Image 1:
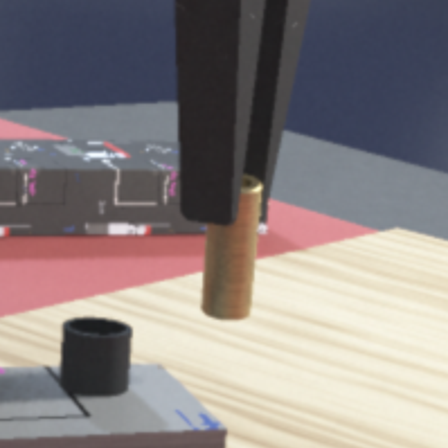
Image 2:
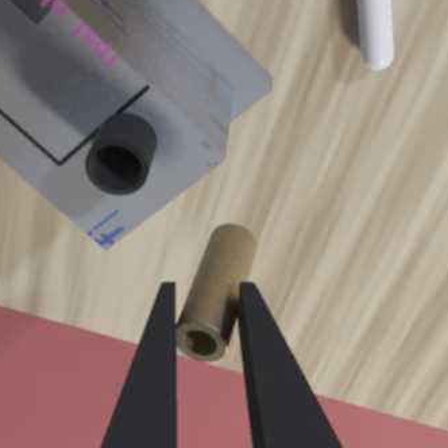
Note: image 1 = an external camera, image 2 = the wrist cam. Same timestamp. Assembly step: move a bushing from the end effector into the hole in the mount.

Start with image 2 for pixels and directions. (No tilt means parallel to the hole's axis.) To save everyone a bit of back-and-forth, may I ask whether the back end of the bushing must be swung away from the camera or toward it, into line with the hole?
Toward

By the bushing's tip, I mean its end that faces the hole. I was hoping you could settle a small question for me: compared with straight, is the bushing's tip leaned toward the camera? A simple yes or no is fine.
Yes

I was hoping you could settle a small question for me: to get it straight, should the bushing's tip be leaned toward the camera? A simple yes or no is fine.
No

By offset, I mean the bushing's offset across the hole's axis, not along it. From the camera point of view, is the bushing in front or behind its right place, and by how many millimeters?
Behind, 11.4 mm

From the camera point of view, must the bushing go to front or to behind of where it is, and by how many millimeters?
To front, 11.4 mm

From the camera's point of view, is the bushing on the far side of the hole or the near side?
The far side

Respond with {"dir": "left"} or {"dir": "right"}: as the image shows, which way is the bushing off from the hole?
{"dir": "right"}

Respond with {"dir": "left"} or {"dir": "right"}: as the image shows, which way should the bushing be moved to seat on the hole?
{"dir": "left"}

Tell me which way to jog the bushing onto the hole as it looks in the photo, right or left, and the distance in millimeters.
Left, 28.2 millimeters

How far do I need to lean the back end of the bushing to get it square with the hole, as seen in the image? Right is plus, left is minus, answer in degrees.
8°
